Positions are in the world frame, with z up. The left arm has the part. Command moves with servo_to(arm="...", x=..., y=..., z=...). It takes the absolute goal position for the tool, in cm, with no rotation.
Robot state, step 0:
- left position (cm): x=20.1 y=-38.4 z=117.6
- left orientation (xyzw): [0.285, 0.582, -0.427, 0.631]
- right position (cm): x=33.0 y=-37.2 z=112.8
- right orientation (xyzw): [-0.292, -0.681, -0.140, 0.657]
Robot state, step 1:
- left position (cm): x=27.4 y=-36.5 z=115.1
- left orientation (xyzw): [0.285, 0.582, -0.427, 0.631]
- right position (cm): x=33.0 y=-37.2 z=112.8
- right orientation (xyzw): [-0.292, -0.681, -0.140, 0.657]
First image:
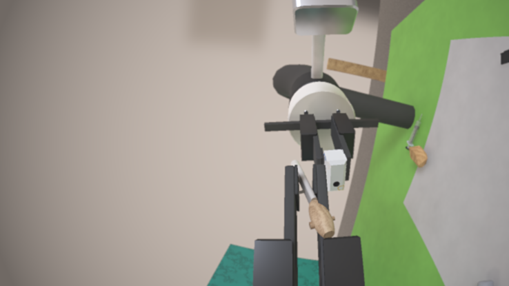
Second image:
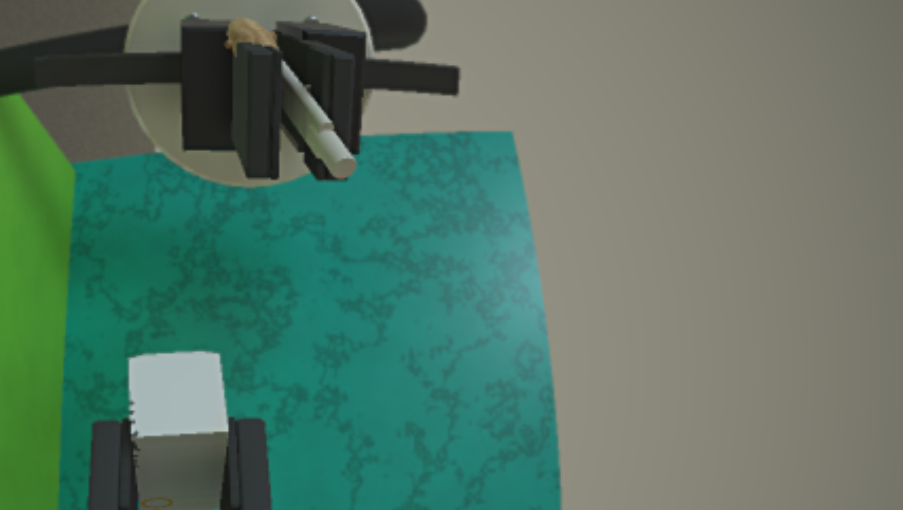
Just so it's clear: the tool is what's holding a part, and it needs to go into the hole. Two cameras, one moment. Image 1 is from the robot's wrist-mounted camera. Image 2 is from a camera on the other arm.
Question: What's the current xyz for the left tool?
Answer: x=27.4 y=-36.5 z=115.1

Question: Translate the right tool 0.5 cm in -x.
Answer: servo_to(arm="right", x=32.5, y=-37.2, z=112.8)
